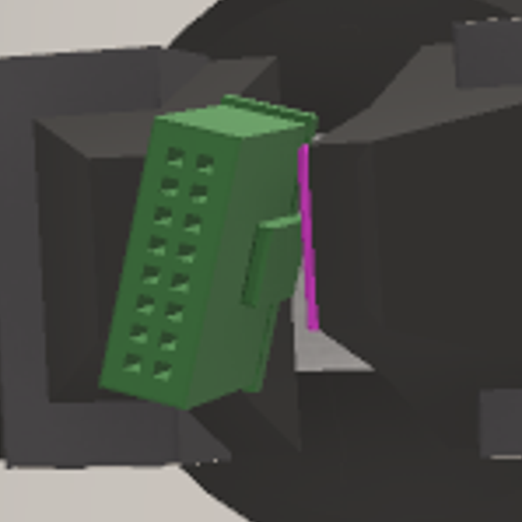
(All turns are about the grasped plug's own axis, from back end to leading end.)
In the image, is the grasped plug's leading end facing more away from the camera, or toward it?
toward
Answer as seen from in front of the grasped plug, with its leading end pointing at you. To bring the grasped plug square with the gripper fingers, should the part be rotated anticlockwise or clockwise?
anticlockwise
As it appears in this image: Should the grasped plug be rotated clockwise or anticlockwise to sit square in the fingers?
anticlockwise
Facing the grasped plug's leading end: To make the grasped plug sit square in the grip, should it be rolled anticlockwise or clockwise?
anticlockwise
